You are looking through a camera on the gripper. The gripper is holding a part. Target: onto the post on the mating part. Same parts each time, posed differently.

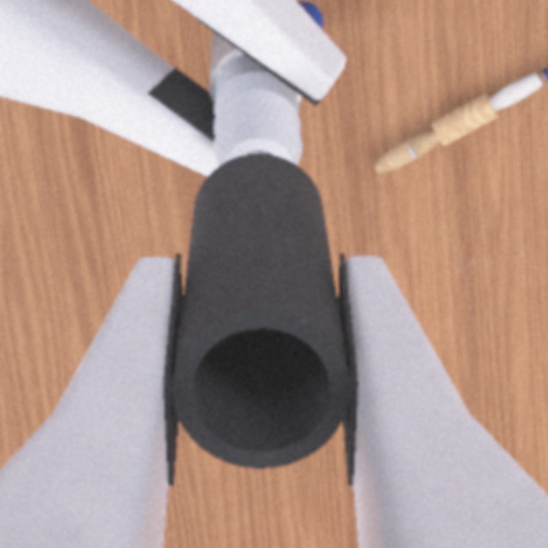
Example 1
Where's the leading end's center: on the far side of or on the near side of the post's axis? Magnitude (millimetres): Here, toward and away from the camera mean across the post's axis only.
Near side, 3 mm

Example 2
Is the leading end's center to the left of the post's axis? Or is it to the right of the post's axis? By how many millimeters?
0 mm

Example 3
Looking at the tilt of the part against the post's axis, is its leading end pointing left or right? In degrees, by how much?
0°

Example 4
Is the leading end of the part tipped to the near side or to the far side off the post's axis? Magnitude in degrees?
Far side, 14°
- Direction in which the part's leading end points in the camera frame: [-0.01, -0.32, 0.95]

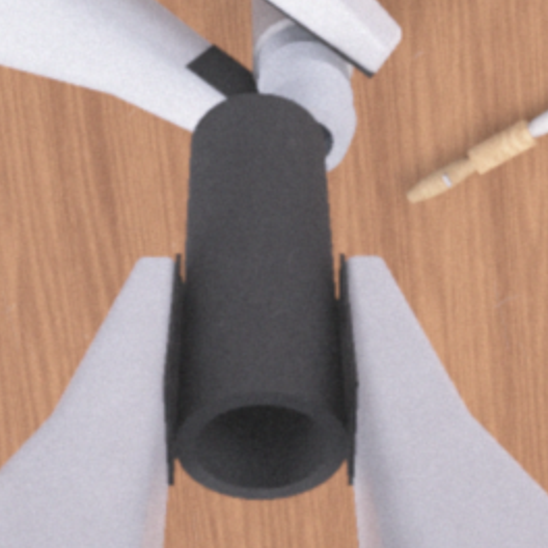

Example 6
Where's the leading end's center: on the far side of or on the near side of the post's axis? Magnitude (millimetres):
Near side, 1 mm

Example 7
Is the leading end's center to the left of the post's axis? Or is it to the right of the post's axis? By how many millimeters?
Left, 7 mm

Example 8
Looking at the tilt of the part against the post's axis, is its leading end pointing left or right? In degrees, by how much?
0°

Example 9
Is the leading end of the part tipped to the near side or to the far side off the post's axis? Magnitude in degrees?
Near side, 10°
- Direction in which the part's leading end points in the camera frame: [-0.01, -0.64, 0.77]
